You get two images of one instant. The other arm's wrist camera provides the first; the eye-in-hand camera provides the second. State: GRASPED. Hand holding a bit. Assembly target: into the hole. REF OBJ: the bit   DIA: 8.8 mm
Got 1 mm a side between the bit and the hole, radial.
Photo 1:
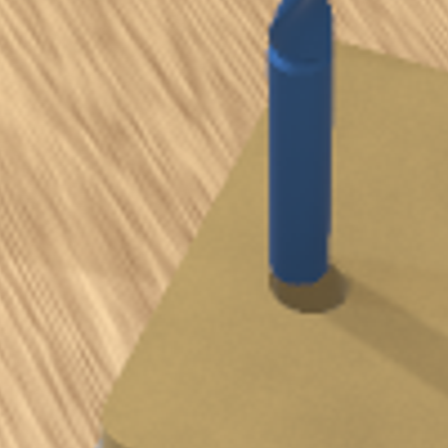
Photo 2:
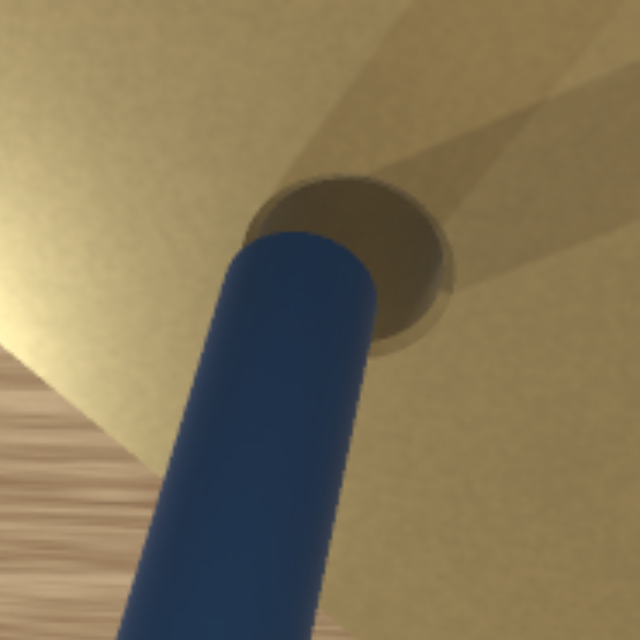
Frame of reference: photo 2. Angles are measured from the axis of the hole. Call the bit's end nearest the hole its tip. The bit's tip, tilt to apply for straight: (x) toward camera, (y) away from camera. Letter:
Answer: y
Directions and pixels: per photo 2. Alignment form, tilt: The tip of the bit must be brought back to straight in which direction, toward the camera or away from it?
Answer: The tip must be brought back 3° away from the camera.
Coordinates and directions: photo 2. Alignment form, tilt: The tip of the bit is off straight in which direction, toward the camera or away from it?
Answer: The tip is off straight by 3° toward the camera.
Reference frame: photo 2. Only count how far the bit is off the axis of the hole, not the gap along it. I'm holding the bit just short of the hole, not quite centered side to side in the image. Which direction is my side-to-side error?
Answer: Leftward.
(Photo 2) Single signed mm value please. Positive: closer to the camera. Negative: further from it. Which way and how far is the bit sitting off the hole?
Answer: -1.3
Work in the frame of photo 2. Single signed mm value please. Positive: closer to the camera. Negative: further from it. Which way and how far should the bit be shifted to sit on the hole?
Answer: 1.3
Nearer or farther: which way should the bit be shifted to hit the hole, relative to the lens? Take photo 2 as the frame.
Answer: Nearer
